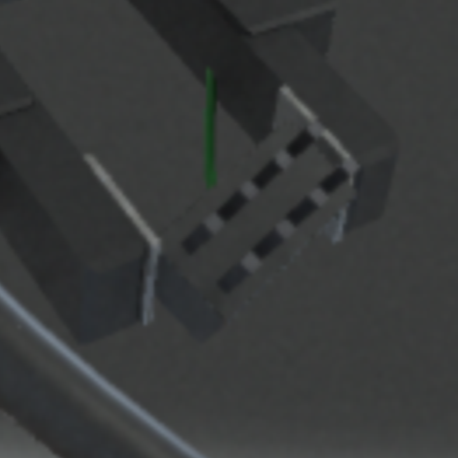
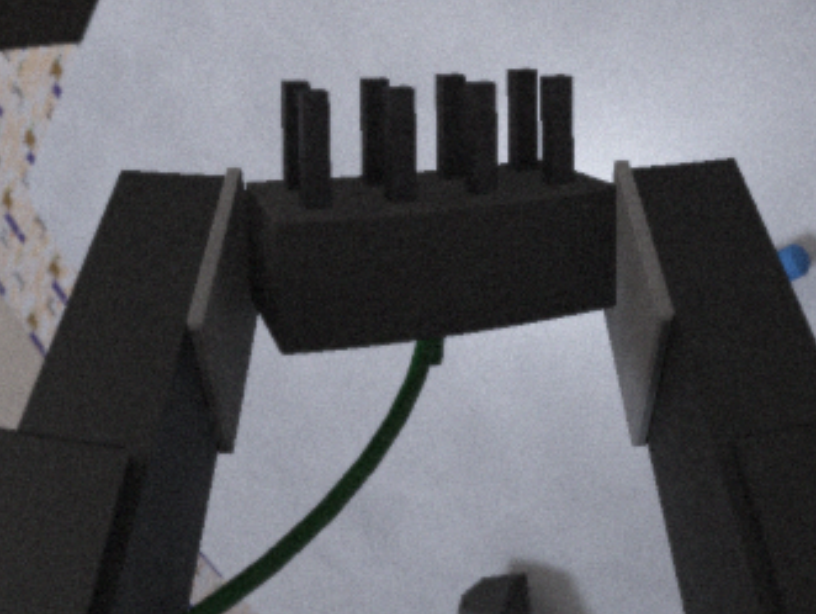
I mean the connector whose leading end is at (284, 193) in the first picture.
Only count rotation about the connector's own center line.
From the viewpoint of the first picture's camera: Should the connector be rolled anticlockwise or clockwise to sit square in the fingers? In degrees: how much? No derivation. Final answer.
19.1° clockwise

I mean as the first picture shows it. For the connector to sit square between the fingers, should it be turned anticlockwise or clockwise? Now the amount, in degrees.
19.1° clockwise

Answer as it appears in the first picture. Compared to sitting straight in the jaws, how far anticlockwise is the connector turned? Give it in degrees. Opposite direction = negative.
19.1
